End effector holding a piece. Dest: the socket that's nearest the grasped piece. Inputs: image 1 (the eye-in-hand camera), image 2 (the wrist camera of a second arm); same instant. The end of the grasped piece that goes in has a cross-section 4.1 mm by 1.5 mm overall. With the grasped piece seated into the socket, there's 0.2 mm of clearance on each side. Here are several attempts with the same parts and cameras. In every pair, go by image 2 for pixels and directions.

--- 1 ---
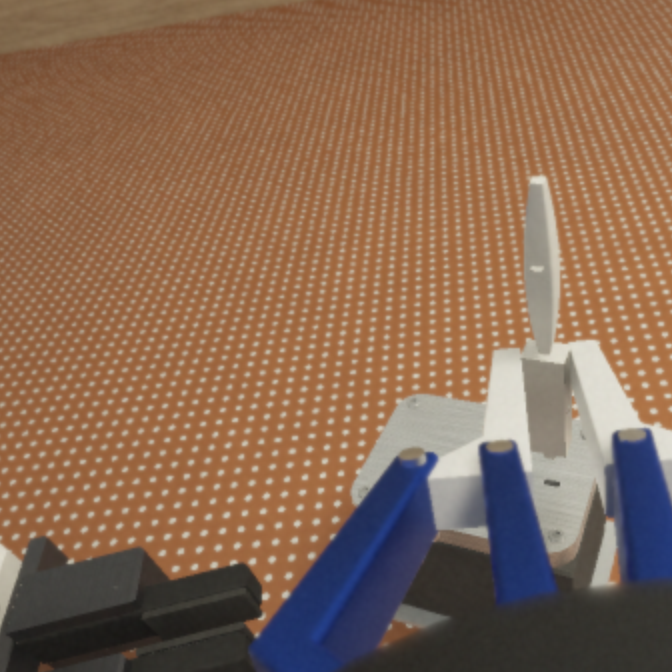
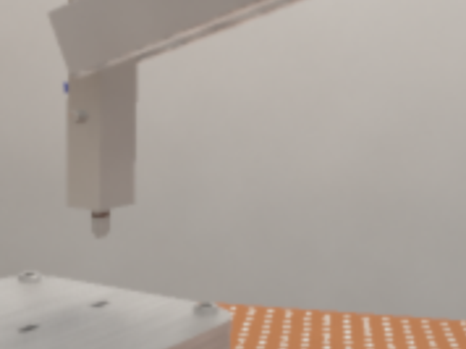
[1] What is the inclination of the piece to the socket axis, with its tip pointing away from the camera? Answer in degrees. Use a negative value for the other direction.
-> 0
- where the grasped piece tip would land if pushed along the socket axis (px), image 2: (99, 303)

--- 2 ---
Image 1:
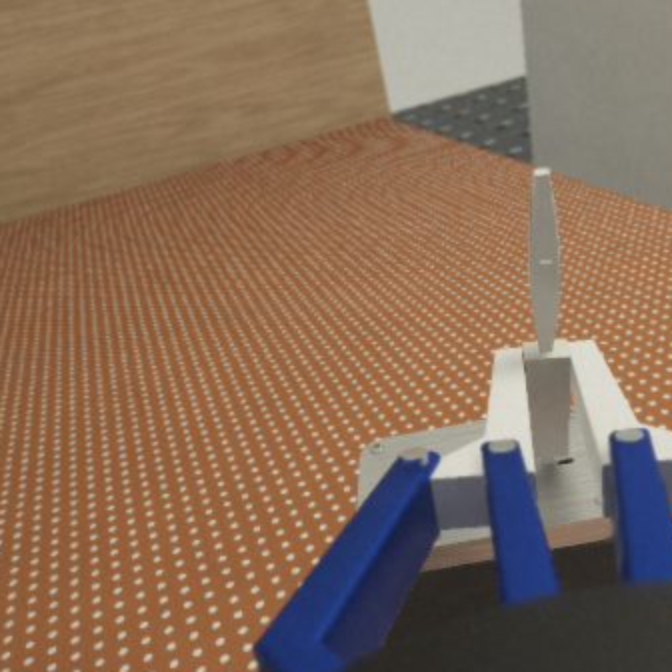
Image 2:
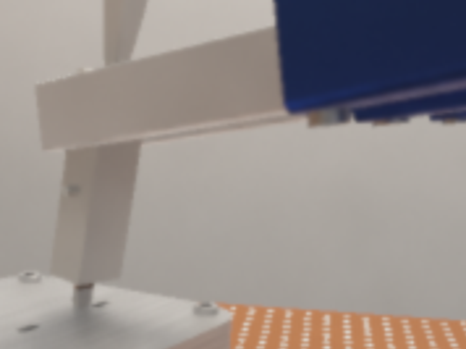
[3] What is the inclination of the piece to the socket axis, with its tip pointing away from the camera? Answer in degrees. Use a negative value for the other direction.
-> 3
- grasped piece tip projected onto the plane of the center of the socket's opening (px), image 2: (81, 308)

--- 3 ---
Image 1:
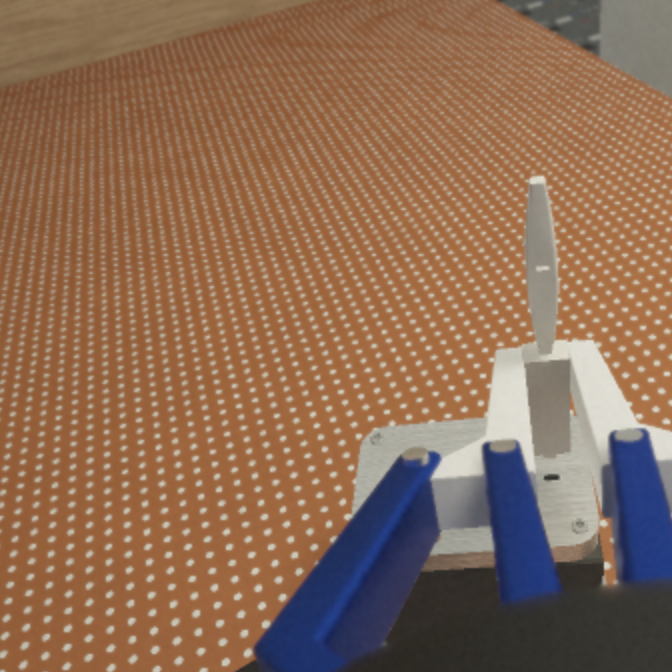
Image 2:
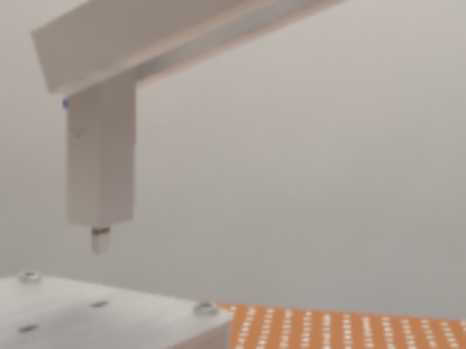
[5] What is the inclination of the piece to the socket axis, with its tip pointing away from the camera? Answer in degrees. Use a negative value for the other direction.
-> 0
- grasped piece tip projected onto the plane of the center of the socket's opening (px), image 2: (99, 303)
